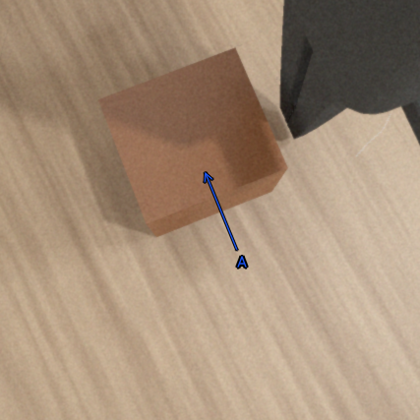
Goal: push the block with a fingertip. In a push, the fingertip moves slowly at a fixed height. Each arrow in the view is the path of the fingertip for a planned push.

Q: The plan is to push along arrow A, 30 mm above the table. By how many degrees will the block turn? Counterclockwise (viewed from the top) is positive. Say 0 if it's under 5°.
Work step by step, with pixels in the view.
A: The push goes from (236, 249) to (205, 173).
In the view, it goes mostly up.
The center of mass is at (192, 149). Projected to the push's height, it's at (192, 141).
The push's line passes through the center of mass.
Pushing up, through the center of mass, slides it with almost no turn.
Answer: 0
